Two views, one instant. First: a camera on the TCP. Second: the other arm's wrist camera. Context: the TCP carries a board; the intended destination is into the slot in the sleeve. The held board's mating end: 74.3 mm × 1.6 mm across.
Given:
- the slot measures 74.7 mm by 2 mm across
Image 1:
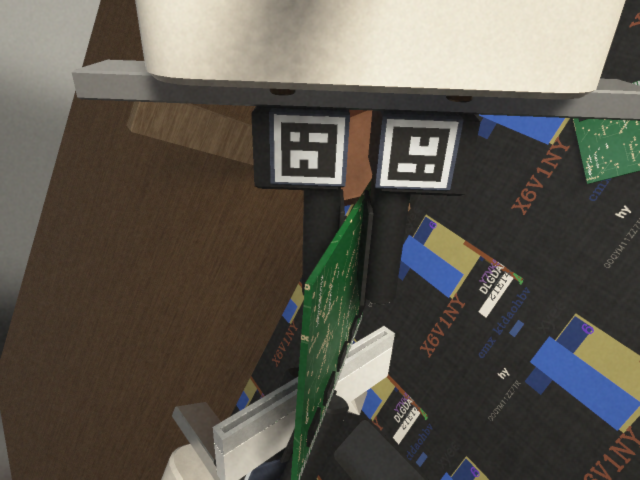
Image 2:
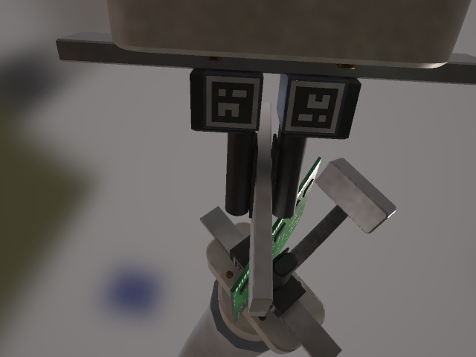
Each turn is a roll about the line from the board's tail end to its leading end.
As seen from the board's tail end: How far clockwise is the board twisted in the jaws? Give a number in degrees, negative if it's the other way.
17.3
